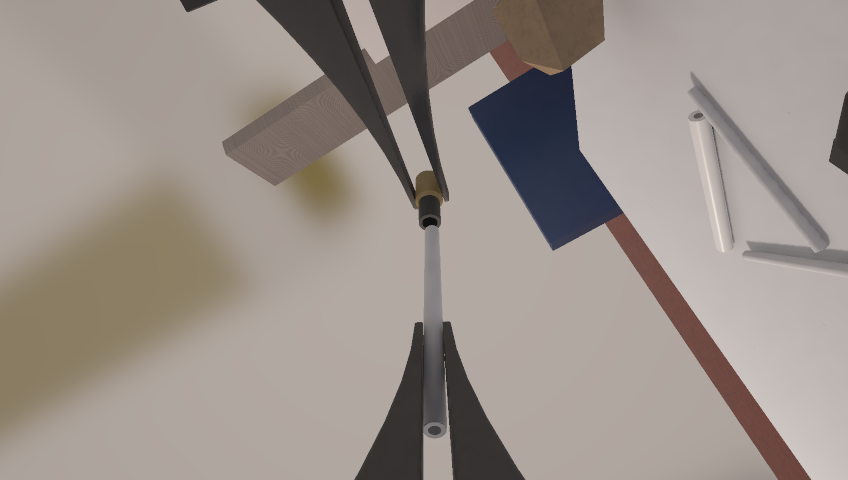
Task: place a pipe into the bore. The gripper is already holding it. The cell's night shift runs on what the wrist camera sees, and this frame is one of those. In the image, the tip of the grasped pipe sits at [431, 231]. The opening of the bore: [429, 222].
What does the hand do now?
Swing the pipe's back end 15° to the far side, pivoting on its tip. Move the pipe 1 mm left and 2 mm to the far side. Then guide it straight in.
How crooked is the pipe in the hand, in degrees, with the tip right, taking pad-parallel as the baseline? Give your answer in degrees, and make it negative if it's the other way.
1
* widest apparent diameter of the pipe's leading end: 14 px
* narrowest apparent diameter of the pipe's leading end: 13 px
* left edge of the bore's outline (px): [422, 223]
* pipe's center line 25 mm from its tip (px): [432, 261]
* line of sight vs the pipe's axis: 29°
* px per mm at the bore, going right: 2.2
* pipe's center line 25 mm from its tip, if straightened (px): [433, 273]
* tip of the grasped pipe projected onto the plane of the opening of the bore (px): [431, 218]
